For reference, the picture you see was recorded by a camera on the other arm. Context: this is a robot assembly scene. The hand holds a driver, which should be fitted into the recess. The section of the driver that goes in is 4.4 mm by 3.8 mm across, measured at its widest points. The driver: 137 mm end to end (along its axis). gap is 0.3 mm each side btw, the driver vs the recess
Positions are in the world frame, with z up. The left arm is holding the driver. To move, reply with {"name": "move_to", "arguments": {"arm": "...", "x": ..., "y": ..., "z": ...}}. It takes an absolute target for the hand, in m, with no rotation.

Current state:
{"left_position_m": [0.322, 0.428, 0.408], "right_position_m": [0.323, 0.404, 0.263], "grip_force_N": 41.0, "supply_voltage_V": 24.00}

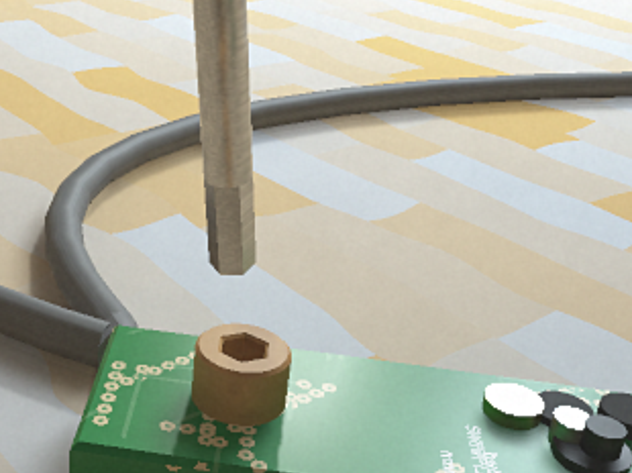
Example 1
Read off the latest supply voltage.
24.00 V
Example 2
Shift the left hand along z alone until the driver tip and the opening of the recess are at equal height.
{"name": "move_to", "arguments": {"arm": "left", "x": 0.322, "y": 0.428, "z": 0.394}}
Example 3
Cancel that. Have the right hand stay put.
{"name": "move_to", "arguments": {"arm": "right", "x": 0.323, "y": 0.404, "z": 0.263}}
